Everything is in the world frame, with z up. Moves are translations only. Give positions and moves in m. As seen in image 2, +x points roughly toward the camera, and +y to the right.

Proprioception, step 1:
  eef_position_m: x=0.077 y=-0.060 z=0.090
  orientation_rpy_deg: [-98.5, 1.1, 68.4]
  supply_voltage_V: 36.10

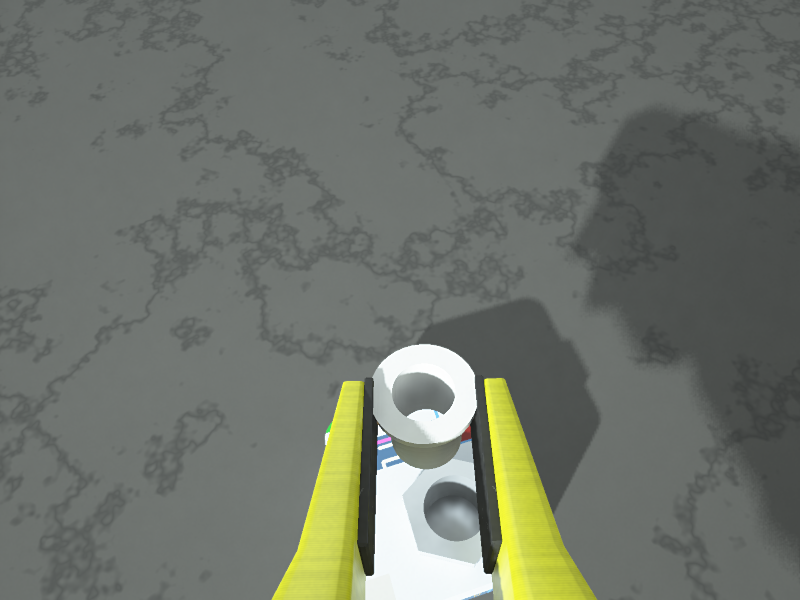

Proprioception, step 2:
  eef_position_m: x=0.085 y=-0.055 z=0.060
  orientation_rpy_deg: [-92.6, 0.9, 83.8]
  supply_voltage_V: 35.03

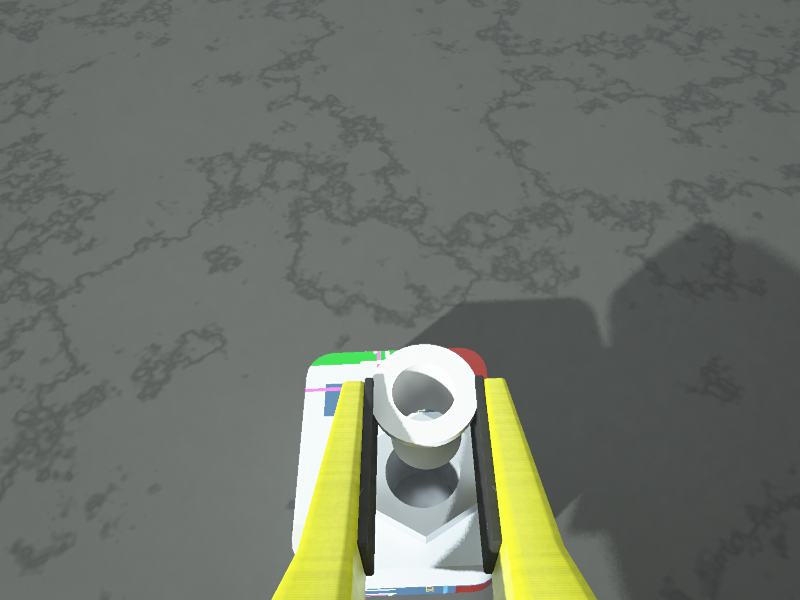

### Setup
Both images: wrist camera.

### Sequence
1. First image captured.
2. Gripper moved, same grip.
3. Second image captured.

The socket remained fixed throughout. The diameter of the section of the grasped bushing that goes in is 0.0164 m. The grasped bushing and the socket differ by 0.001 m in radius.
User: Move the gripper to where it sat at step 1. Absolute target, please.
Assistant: x=0.077 y=-0.060 z=0.090
